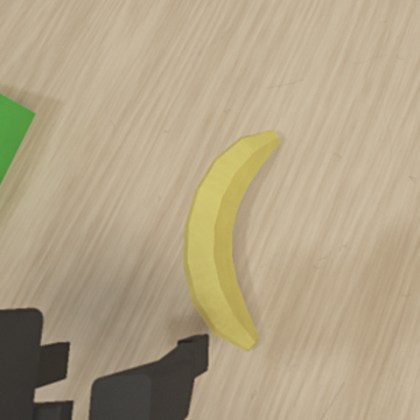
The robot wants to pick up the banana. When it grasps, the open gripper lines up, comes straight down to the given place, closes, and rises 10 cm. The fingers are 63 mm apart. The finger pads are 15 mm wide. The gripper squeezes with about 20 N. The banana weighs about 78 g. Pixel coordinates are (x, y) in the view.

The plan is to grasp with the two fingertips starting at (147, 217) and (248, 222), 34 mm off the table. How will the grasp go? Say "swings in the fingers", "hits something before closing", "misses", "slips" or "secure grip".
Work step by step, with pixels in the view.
Way in: clear.
Between the pads: nothing. They close 6 mm short of it.
Answer: misses
